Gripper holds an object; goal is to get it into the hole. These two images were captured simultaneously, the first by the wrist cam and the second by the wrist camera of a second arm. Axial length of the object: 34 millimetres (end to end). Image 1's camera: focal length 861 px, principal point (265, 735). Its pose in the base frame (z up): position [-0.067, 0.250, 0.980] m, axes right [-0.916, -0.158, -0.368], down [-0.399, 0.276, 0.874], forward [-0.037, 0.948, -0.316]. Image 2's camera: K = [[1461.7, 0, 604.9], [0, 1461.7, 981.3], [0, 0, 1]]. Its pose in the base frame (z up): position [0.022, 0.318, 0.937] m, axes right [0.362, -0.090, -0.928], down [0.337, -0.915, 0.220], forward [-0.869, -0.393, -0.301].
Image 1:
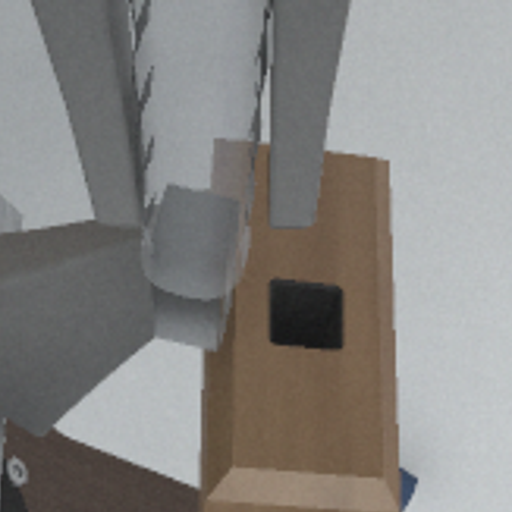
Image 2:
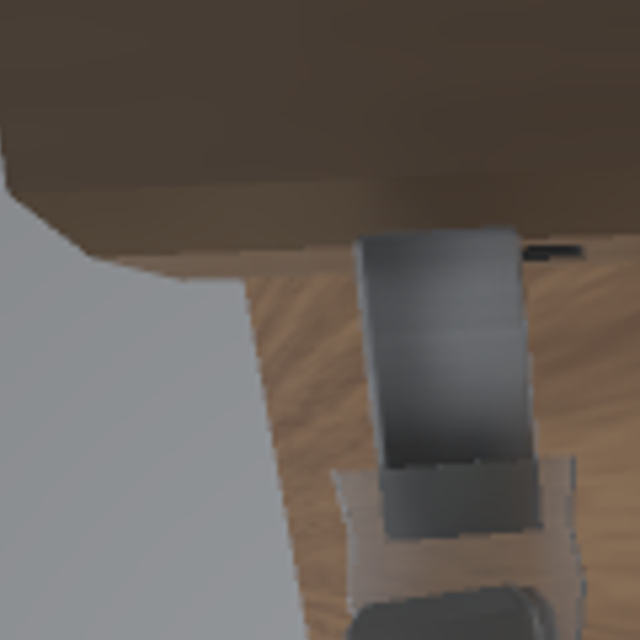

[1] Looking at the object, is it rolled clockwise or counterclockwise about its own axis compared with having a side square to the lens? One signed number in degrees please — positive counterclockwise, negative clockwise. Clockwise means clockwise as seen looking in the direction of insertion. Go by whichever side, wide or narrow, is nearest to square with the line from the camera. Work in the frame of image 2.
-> -4.0
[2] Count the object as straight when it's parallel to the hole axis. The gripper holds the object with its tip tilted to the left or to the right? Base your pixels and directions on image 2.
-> The tip is tilted to the left.
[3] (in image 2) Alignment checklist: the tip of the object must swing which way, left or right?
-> right
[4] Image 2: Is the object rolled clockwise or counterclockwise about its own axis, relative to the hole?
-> Clockwise
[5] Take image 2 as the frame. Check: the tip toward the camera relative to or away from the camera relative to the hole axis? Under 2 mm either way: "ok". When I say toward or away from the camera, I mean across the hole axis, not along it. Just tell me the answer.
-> Toward
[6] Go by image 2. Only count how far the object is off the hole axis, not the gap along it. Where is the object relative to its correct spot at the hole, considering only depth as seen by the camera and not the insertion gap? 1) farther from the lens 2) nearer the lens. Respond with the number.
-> 2
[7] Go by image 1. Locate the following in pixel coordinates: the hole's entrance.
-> (306, 314)
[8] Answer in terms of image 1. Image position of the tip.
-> (193, 318)
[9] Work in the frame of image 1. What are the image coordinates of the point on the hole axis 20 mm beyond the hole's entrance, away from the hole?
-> (350, 146)
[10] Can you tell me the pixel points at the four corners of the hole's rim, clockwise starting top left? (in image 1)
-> (272, 281), (339, 288), (340, 348), (271, 341)
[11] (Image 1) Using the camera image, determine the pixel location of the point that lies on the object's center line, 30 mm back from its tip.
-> (203, 5)
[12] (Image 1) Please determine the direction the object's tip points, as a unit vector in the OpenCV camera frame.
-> [-0.10, 0.26, 0.96]
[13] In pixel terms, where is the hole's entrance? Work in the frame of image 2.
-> (504, 255)
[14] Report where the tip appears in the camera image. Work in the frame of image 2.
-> (432, 241)
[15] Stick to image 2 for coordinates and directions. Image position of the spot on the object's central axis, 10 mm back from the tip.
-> (456, 486)
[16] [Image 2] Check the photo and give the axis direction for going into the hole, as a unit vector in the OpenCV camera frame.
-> [-0.04, -0.93, -0.37]
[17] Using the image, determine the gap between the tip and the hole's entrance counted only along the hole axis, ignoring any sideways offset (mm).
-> 0.3 mm
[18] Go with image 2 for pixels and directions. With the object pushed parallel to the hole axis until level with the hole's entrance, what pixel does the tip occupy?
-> (432, 233)
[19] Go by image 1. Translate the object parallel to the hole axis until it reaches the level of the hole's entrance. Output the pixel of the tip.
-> (193, 320)
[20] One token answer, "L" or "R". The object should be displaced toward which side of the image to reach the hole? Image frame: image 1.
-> R
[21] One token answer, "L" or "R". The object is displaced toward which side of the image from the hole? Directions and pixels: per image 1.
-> L
